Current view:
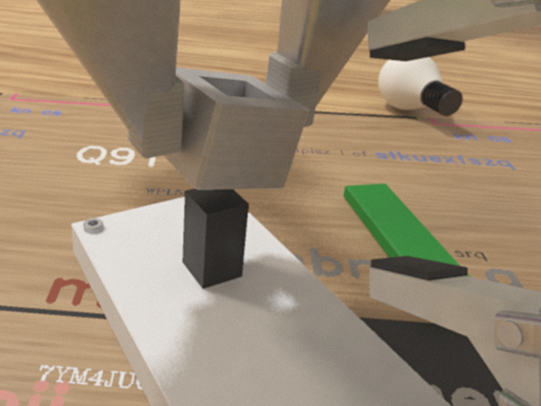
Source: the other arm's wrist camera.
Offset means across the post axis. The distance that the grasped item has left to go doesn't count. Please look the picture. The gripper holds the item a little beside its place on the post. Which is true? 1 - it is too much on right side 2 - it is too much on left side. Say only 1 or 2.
2
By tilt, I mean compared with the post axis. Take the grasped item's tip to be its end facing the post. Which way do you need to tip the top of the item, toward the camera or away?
toward
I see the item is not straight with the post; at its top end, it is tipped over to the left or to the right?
It is tipped to the right.
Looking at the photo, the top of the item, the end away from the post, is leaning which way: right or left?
right
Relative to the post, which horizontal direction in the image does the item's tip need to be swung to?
Right
